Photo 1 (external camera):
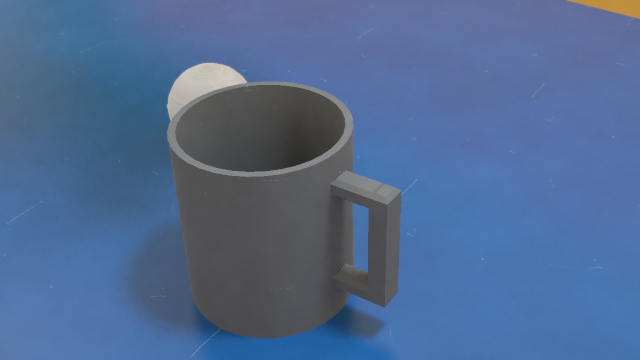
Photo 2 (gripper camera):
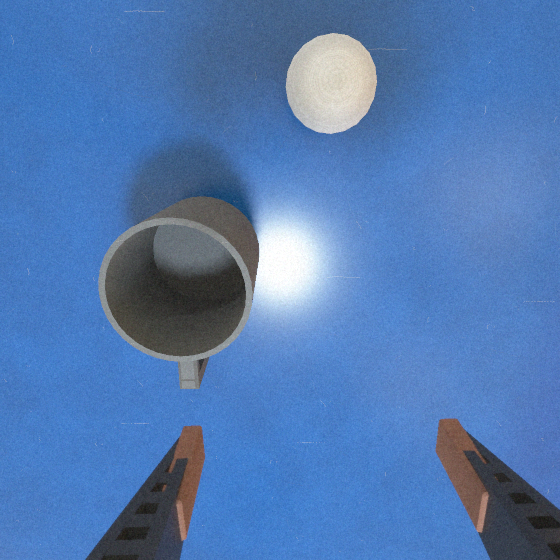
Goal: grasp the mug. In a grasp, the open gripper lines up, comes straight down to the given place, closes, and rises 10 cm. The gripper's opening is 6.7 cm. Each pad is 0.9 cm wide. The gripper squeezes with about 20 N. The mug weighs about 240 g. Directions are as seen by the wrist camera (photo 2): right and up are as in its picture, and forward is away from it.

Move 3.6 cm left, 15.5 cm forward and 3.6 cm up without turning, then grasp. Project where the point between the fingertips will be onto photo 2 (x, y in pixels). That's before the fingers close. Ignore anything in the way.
[243, 294]

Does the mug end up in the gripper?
Yes.

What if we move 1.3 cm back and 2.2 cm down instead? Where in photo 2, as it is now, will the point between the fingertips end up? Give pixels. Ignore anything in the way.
[325, 546]

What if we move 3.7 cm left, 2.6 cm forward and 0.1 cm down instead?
[206, 413]
